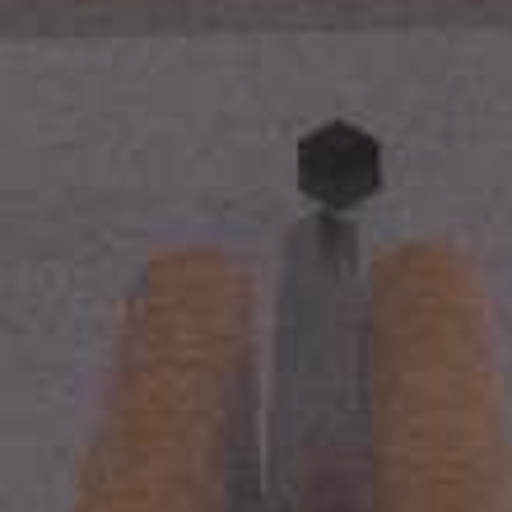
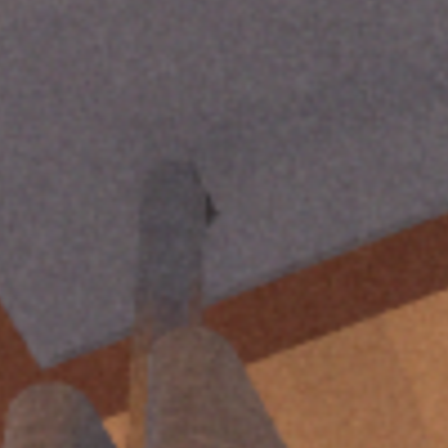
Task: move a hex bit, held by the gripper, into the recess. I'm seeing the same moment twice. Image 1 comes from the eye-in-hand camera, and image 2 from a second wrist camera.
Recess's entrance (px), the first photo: (339, 166)
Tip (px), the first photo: (321, 249)
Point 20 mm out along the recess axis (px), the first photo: (337, 285)
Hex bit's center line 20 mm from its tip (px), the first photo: (316, 385)
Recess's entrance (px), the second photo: (183, 211)
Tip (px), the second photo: (173, 183)
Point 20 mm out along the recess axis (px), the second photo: (179, 354)
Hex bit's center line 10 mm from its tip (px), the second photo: (171, 251)
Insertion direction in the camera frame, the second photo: [0.00, -0.56, 0.83]
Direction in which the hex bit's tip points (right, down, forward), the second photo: [0.00, -0.56, 0.83]
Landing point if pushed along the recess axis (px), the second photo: (174, 166)
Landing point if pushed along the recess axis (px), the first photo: (322, 234)

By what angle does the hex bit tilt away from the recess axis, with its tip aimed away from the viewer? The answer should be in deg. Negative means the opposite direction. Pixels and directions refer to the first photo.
0.0

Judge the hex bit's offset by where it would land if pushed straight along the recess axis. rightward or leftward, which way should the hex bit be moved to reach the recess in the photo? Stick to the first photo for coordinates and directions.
rightward

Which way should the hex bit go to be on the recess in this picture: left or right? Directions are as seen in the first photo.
right

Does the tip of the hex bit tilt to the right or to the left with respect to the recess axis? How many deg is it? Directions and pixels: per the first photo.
0.0°

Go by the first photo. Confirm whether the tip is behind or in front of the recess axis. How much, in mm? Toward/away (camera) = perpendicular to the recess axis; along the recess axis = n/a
4 mm behind

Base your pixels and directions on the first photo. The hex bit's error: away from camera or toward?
Away from the camera.
